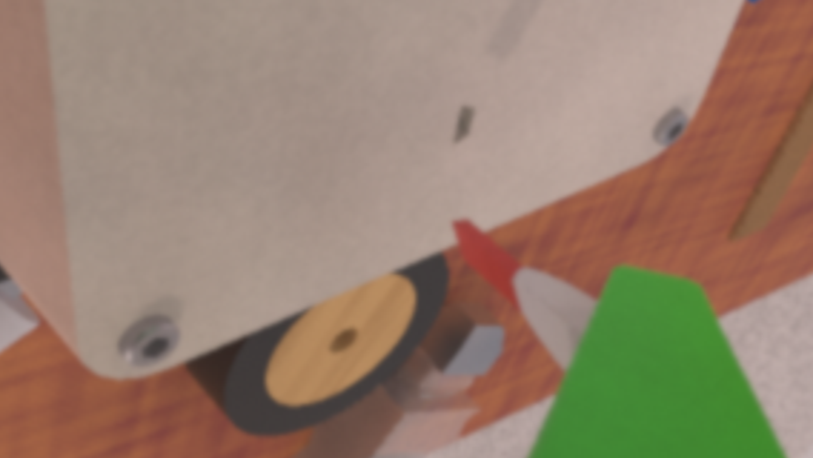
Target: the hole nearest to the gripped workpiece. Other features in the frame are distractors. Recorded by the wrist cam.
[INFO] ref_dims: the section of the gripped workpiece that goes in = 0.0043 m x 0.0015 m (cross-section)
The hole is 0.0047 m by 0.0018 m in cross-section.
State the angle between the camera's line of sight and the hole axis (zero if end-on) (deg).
58
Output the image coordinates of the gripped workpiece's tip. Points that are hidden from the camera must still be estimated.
(463, 235)
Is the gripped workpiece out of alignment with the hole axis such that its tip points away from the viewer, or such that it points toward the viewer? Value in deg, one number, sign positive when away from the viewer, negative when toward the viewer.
21
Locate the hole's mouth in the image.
(464, 124)
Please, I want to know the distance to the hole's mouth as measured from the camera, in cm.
11.0 cm
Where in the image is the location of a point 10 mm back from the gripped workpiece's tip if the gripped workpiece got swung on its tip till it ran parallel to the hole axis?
(537, 310)
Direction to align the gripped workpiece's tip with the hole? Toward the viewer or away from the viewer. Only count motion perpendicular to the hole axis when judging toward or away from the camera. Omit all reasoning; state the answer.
Away
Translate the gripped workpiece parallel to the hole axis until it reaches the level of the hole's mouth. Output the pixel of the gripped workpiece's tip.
(403, 175)
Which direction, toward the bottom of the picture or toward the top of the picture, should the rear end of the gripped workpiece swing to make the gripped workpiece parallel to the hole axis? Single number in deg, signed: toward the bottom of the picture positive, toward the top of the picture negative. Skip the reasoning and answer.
3
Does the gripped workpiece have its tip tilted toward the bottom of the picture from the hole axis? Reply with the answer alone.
Yes
